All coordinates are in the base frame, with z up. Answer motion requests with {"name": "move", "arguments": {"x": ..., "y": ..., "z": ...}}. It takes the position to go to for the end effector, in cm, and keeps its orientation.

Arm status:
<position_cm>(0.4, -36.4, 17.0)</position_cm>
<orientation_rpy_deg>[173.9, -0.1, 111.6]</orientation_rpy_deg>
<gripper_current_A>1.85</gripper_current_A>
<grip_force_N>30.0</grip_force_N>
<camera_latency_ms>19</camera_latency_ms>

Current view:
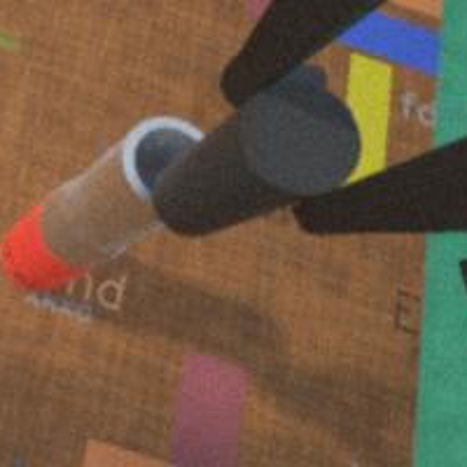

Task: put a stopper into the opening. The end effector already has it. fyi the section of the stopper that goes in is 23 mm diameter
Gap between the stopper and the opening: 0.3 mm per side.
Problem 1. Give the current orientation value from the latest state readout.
[173.9, -0.1, 111.6]
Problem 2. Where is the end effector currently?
(0.4, -36.4, 17.0)
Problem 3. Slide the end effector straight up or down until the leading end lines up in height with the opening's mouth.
{"name": "move", "arguments": {"x": 0.4, "y": -36.4, "z": 16.1}}
